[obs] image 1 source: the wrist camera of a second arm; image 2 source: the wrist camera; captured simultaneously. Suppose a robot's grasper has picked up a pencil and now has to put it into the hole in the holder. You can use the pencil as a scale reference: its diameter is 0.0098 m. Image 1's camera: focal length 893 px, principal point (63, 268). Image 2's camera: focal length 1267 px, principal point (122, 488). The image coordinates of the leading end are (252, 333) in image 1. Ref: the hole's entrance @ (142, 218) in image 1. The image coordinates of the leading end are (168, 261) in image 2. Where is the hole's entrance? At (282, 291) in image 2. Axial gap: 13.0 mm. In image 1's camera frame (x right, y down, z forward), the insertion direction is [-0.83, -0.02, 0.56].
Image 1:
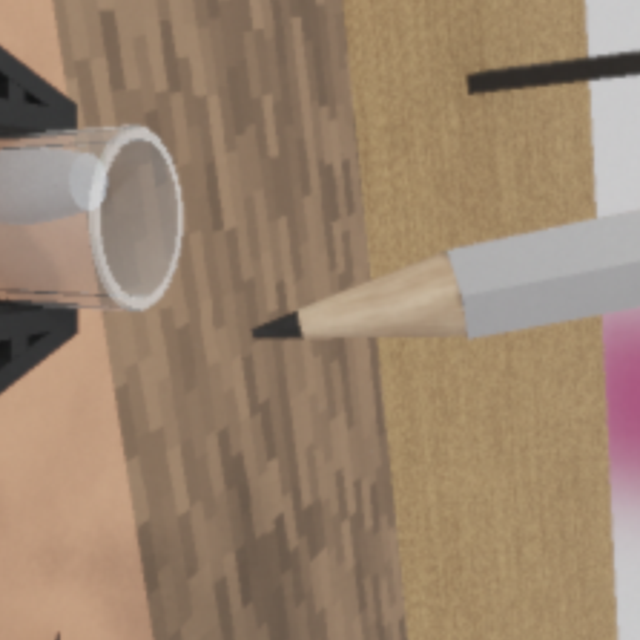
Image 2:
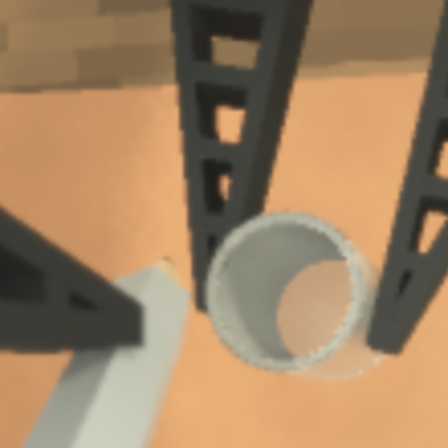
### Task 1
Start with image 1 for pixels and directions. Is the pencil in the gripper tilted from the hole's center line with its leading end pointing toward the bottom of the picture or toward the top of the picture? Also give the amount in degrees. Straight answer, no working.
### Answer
down, 14.1°

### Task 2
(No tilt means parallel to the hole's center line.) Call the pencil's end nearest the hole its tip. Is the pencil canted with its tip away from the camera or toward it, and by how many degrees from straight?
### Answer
Tip toward the camera, 18.4°

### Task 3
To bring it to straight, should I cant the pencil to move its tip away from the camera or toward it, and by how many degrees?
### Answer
Tip away from the camera, 18.4°

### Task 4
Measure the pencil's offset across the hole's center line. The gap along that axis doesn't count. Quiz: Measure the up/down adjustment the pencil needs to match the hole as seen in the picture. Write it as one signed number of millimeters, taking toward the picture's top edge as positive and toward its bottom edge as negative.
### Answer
+11.8 mm

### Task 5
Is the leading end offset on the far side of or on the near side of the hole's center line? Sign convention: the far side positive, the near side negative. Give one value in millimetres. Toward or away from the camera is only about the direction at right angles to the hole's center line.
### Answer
0.7
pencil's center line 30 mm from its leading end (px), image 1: (570, 270)
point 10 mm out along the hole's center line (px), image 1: (226, 218)
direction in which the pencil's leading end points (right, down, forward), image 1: [-0.94, 0.22, 0.26]
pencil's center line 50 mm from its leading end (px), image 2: (105, 412)
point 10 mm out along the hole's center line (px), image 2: (267, 283)
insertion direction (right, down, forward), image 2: [0.30, -0.06, 0.95]
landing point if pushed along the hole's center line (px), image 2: (195, 273)
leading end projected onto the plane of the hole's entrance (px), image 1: (141, 326)

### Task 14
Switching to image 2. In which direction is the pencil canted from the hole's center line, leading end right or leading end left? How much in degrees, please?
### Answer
left, 8.4°
